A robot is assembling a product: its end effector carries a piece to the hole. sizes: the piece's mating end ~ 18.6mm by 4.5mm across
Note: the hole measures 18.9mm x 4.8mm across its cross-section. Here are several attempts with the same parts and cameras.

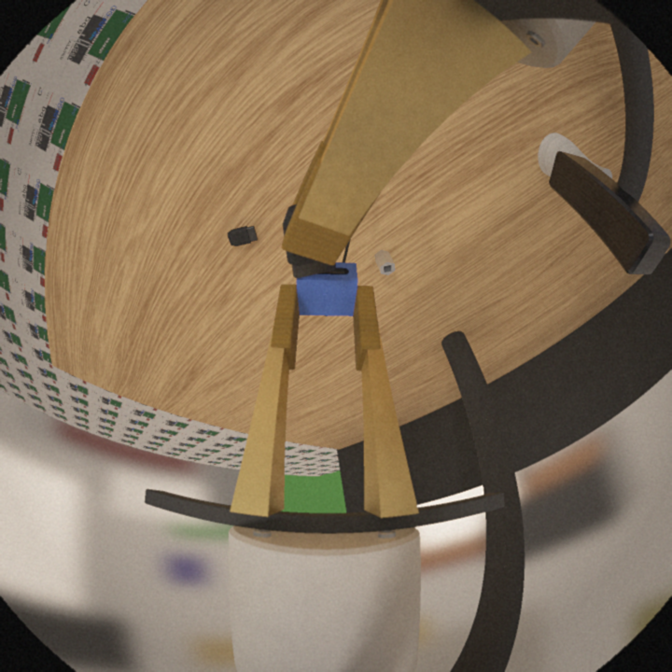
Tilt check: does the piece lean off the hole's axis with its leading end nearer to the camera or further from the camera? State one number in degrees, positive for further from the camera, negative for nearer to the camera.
-2

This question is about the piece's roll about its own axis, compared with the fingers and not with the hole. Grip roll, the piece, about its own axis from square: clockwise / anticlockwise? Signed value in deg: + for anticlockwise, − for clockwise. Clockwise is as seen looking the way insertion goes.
18

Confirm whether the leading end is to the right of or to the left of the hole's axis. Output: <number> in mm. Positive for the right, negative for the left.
-5

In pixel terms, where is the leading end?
(314, 271)

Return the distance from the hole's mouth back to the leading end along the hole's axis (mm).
2 mm

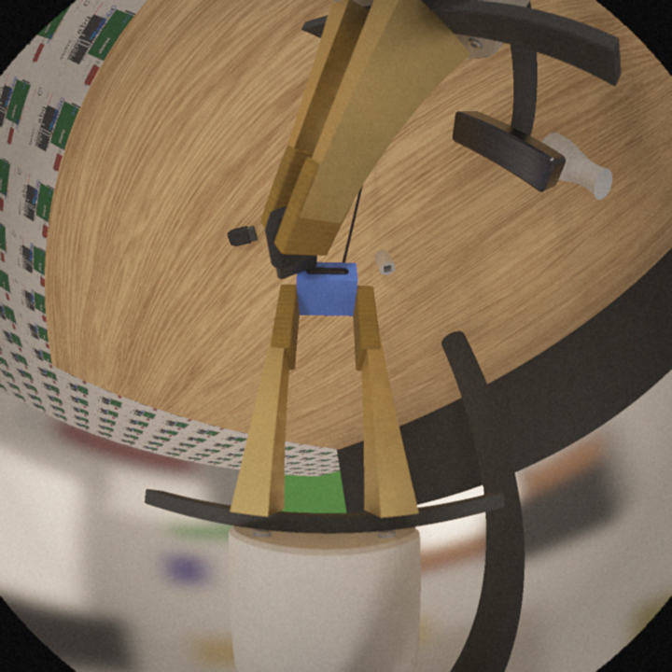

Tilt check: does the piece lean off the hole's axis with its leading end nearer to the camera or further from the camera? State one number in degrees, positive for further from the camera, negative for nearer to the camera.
3

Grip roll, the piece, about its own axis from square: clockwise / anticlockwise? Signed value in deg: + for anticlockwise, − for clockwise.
0

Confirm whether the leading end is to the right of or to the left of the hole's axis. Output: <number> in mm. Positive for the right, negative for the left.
-13

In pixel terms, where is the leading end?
(297, 270)

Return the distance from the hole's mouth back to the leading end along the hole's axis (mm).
0 mm

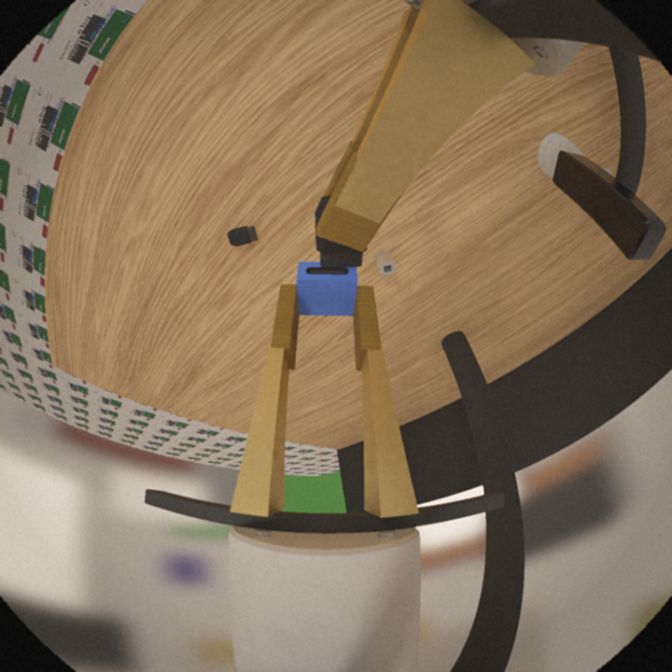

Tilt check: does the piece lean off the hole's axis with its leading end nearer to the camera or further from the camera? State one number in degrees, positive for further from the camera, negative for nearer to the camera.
-8

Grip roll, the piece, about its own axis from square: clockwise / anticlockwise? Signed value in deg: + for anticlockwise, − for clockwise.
2

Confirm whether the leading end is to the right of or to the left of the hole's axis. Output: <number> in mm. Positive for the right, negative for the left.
6

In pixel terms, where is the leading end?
(341, 264)

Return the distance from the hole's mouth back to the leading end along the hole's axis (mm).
1 mm

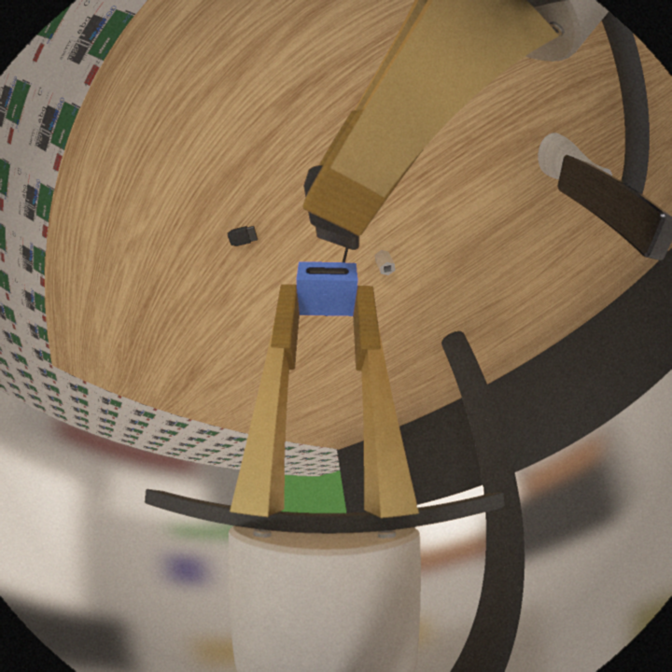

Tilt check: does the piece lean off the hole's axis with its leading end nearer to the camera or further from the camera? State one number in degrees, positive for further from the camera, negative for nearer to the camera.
9

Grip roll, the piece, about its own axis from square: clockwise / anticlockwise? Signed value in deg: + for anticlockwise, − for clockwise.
-32

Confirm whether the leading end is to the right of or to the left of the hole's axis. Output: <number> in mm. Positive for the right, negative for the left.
4

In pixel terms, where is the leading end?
(337, 240)

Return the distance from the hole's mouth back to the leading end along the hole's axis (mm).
16 mm

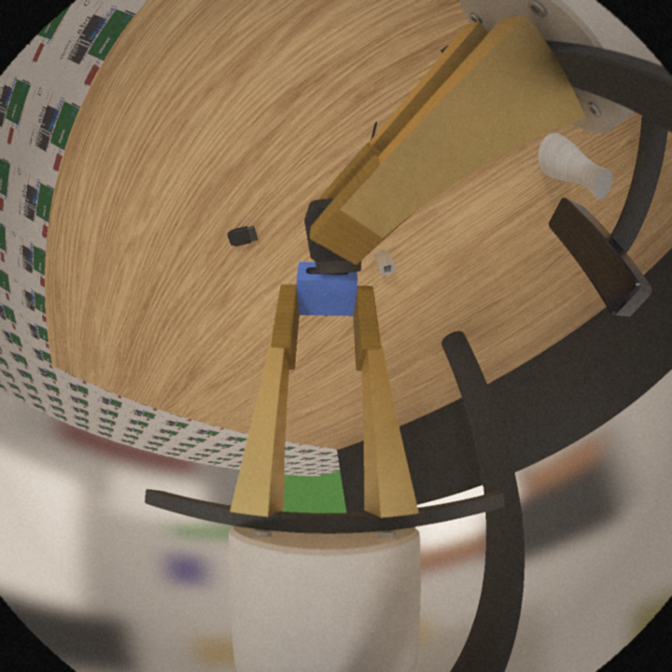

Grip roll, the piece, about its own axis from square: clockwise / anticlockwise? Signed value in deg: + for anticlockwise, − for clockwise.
0

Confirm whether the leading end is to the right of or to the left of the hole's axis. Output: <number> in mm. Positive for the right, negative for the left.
5

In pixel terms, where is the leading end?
(338, 269)

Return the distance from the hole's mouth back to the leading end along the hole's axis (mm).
5 mm
